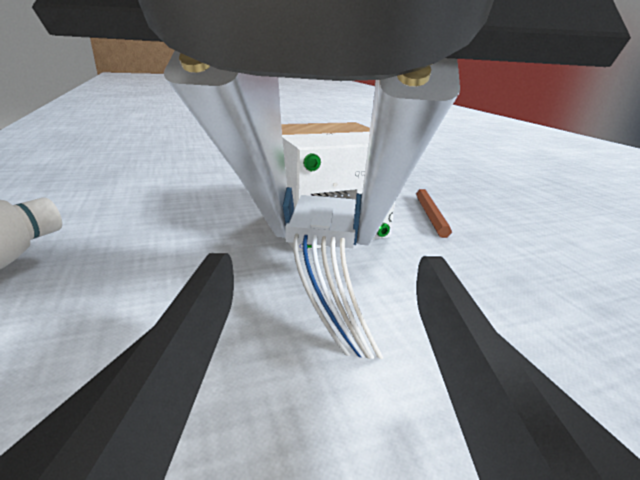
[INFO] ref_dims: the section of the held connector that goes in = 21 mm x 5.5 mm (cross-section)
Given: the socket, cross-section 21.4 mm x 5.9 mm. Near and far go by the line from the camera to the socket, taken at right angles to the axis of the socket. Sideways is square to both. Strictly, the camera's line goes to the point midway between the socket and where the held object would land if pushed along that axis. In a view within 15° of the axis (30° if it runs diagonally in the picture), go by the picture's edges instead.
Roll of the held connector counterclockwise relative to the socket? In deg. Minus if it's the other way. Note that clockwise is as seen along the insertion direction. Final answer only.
+1
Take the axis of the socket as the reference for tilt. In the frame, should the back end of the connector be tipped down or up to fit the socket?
up
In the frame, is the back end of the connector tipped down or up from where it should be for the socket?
down
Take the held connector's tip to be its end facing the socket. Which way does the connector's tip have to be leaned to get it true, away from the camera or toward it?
Toward
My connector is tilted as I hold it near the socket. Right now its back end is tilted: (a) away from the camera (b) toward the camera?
b
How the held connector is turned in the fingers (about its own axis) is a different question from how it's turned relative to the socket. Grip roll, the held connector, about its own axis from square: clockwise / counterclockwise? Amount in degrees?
0°
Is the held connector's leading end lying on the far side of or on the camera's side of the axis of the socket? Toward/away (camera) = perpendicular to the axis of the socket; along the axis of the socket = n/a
camera's side
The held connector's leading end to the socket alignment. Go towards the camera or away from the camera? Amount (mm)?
away, 6.1 mm
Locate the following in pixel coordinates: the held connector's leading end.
x=327, y=203
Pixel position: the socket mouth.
x=334, y=197
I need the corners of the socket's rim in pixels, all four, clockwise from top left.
x=310, y=193, x=357, y=188, x=356, y=202, x=309, y=207
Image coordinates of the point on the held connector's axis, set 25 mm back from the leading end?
x=320, y=234
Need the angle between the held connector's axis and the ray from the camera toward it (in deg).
25°
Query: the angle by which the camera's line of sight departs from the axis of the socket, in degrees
33°
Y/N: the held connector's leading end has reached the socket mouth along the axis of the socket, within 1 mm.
no
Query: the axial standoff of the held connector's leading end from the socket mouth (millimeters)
8.5 mm
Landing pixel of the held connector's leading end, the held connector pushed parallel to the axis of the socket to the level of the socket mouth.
x=319, y=195
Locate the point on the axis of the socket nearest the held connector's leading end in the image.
x=343, y=205
